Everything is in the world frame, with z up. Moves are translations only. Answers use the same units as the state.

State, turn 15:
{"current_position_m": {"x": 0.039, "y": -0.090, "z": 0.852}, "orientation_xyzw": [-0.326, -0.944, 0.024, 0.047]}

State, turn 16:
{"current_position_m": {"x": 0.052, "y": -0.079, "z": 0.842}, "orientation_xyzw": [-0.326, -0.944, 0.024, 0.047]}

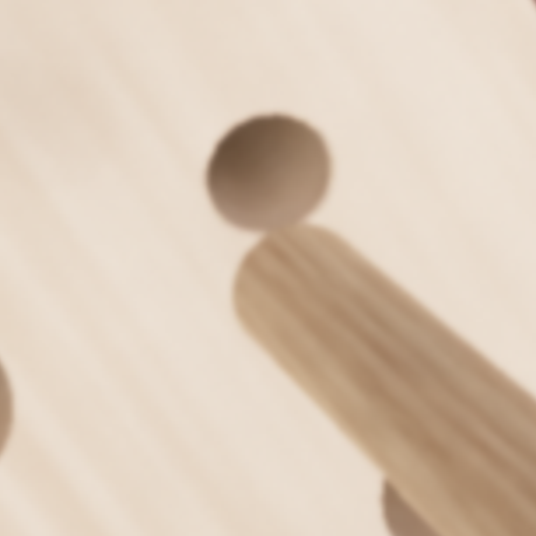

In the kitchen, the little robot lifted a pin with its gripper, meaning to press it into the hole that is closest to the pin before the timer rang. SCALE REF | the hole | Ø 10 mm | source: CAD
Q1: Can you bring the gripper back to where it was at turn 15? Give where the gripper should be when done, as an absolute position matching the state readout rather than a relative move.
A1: {"x": 0.039, "y": -0.090, "z": 0.852}
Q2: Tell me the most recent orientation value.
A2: [-0.326, -0.944, 0.024, 0.047]
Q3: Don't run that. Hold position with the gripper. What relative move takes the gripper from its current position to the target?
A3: {"x": 0.000, "y": 0.000, "z": 0.000}
